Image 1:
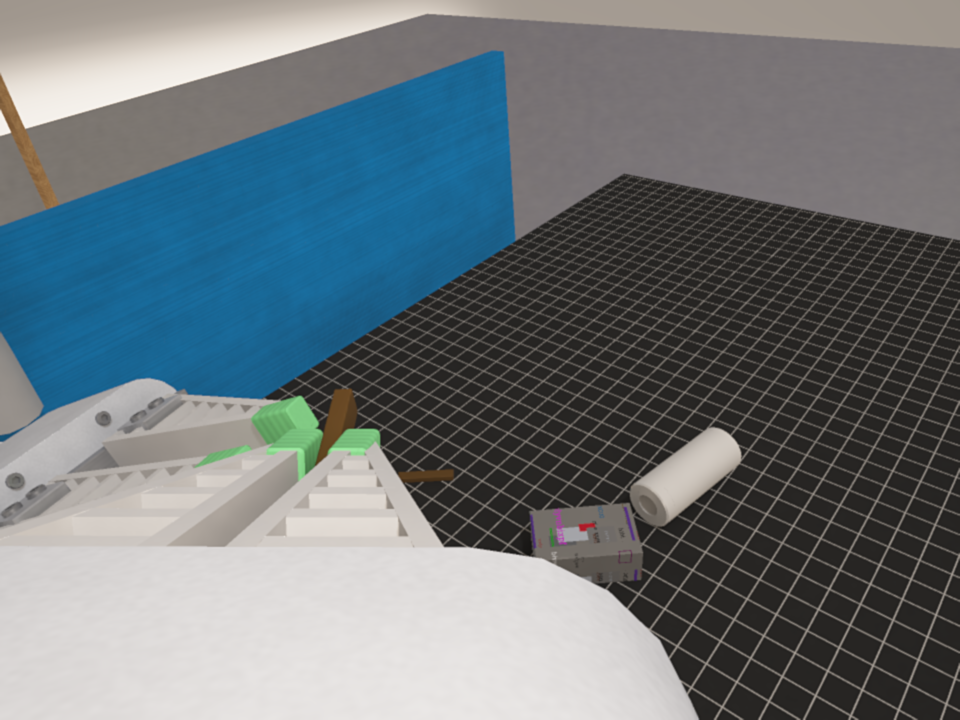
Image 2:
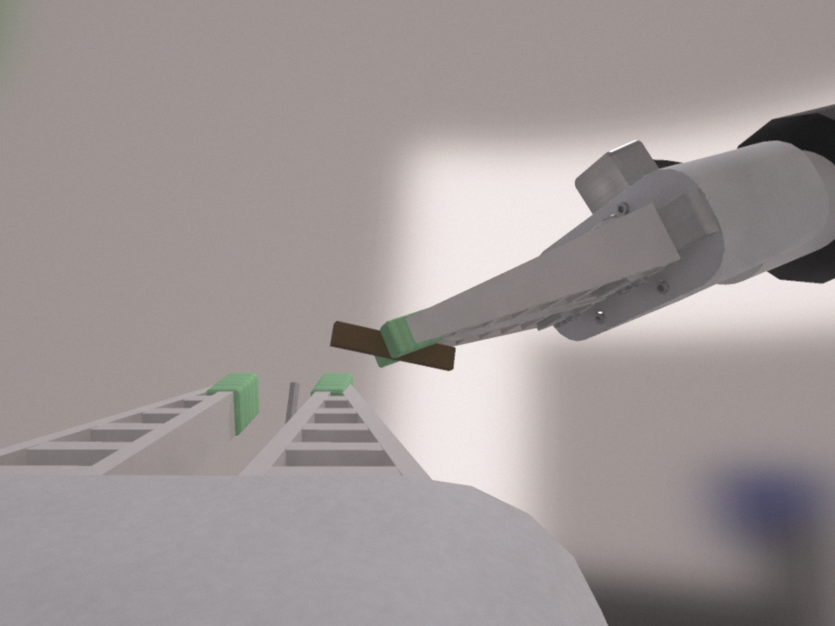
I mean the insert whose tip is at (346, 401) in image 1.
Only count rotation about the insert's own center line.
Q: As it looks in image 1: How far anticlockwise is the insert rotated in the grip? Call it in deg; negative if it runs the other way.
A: 4

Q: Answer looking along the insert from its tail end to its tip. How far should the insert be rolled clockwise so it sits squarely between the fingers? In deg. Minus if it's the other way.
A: 4
